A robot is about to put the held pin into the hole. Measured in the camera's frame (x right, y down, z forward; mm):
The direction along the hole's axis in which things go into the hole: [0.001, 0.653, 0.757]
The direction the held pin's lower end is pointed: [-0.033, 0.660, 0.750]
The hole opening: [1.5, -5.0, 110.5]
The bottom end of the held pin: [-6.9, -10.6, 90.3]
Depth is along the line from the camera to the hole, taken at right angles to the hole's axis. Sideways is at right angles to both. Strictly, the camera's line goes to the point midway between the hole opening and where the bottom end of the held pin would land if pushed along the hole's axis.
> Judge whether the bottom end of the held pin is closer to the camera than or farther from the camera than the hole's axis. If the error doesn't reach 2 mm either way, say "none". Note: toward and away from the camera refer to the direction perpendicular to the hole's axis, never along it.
Closer
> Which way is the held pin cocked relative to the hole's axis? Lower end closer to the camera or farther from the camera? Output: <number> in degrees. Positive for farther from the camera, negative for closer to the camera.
-1
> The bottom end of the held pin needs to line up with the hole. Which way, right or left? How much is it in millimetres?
8.8 mm right
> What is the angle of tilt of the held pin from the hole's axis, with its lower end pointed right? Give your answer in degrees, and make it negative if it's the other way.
-2
